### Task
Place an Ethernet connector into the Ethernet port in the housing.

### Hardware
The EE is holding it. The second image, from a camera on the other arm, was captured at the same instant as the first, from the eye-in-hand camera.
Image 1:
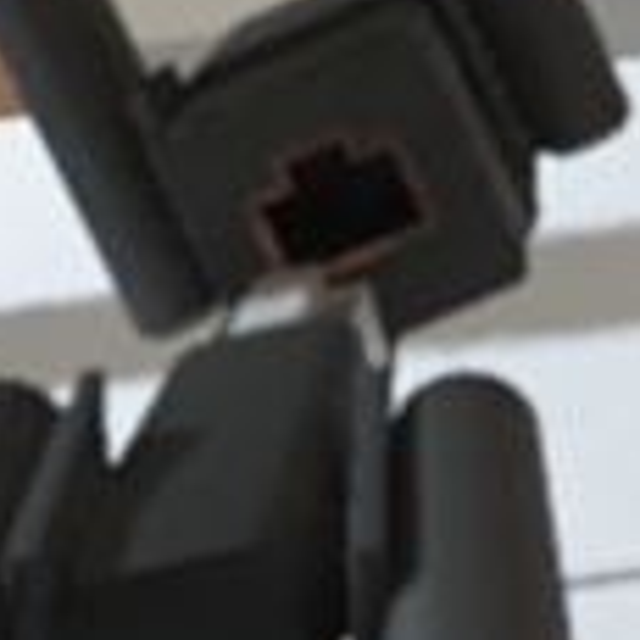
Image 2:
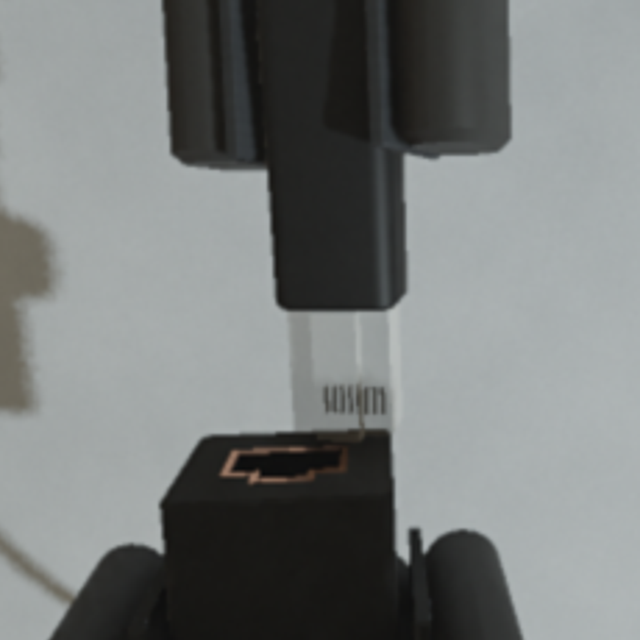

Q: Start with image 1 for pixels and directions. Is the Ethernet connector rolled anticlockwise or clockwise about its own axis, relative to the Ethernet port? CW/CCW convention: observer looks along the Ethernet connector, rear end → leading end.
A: Clockwise
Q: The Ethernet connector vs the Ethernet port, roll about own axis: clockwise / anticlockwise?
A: Clockwise
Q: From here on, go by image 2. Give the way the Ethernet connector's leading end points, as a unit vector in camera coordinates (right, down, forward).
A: [0.03, 0.97, 0.23]
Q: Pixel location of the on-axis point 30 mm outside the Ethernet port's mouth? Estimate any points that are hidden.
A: [271, 184]
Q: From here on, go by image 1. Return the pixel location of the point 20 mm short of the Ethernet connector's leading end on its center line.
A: [270, 428]
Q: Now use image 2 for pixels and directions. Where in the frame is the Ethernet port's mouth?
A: [287, 461]
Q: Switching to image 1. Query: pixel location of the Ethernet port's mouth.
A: [341, 213]
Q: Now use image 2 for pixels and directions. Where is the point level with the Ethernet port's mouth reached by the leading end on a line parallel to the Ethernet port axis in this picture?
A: [349, 437]
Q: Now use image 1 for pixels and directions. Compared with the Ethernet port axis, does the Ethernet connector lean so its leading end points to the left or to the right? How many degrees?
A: 1 degree right
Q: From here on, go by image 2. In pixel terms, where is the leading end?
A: [349, 426]
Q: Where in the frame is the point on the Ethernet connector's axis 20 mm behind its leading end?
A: [341, 258]
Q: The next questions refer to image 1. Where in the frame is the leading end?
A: [305, 337]
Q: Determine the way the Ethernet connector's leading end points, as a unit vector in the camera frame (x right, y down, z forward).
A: [0.01, -0.12, 0.99]
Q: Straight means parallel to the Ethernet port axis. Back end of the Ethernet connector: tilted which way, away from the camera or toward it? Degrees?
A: Toward the camera, 2°
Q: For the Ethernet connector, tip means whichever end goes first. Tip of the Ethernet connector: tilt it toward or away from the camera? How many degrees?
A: Toward, 2°
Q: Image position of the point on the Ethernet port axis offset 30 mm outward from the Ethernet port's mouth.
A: [302, 344]
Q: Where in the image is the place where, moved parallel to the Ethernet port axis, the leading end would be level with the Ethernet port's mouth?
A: [307, 331]
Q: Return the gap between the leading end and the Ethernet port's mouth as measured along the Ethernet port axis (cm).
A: 0.14
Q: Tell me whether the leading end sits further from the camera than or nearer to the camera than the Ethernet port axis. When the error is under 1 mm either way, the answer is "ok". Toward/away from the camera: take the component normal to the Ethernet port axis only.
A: Further
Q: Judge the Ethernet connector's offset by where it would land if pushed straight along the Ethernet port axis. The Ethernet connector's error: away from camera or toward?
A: Away from the camera.
